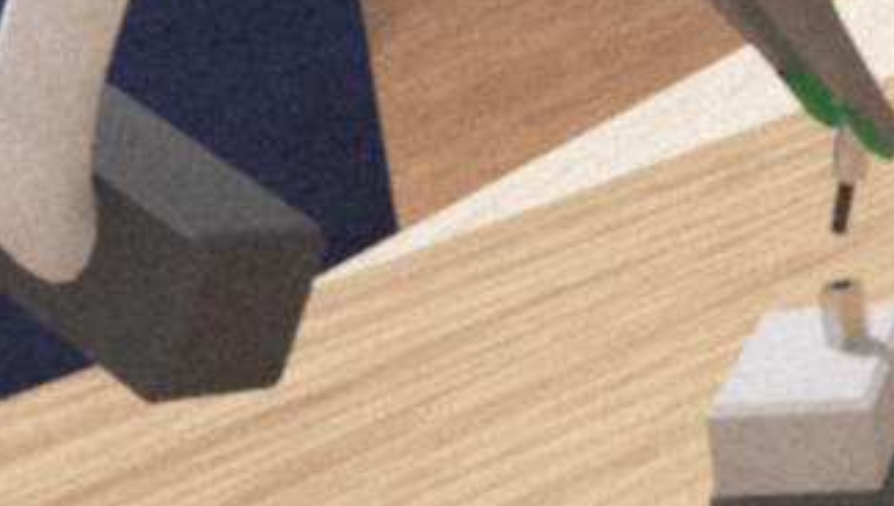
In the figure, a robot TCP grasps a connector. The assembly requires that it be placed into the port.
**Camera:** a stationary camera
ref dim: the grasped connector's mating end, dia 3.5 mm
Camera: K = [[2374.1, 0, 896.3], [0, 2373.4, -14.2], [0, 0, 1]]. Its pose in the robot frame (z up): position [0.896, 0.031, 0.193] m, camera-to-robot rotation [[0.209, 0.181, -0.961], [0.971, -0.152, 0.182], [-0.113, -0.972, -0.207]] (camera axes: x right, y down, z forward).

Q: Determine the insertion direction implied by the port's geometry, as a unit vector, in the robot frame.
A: [0.00, 0.00, -1.00]
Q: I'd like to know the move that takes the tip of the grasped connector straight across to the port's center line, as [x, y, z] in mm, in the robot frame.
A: [0.3, -0.7, 0.0]
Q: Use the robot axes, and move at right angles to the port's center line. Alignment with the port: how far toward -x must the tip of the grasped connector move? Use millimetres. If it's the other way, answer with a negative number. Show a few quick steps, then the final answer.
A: Move to the right ≈ -0.7 mm, along [0.15, 0.99, 0.00]
Move further from the camera ≈ -0.4 mm, along [-0.99, 0.15, 0.00]
x: -0.7 × 0.15 + -0.4 × -0.99 = 0.3 mm
=> -0.3
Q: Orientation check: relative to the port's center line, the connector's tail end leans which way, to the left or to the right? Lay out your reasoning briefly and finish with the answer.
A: Tip at (838,232)
20 mm back along its center line: (853,147)
If it were straight, that would be at (826,136)
The difference has a component of 25.1 px to the right
At about 5.05 px/mm, that's 25.1 / 5.05 = 5.0 mm
Its tail end leans asin(5.0 / 20) = 14° that way, so its tip points to the left
=> Right
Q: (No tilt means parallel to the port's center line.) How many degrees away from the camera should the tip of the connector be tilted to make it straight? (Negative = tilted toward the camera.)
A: -16°
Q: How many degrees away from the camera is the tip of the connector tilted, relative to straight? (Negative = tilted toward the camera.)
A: 16°
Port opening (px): (841,285)
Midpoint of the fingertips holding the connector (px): (860,124)
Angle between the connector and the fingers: 43 deg
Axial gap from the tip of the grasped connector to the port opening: 11.1 mm
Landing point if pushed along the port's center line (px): (844,284)
